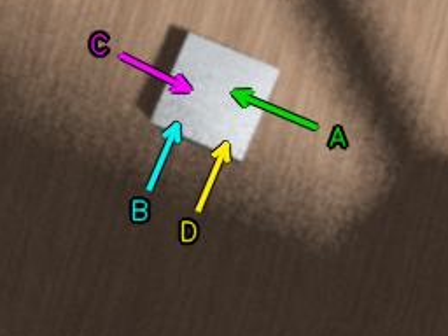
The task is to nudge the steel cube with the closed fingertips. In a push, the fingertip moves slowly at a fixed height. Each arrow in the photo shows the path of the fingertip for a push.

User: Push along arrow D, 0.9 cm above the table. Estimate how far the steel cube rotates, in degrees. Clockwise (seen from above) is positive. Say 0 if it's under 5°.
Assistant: -19
